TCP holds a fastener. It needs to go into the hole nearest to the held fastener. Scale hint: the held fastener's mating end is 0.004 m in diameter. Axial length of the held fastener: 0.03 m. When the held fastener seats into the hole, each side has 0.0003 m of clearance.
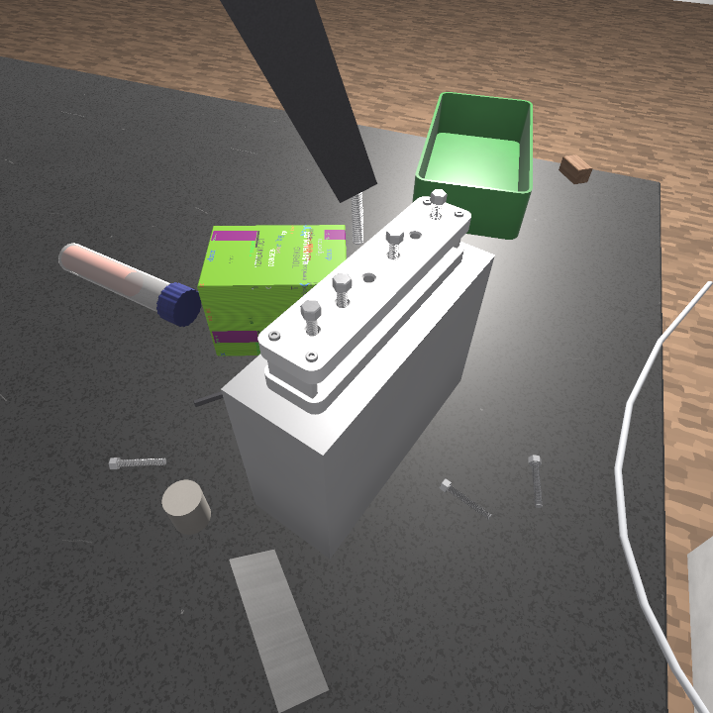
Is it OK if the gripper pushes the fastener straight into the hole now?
No. Tilt the fastener's tail end 2° right, pivoting on its tip. Move the fastener 4.6 mm right and 3.0 mm farther from the camera. Then push it straight in.
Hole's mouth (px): [368, 277]
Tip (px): [357, 241]
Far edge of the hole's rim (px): [368, 274]
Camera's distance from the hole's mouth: 20.2 cm
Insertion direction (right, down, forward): [-0.02, 0.66, 0.75]
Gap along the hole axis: 19.1 mm
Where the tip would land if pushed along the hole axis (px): [357, 282]
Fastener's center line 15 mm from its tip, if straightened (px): [358, 205]
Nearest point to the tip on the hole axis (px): [370, 237]
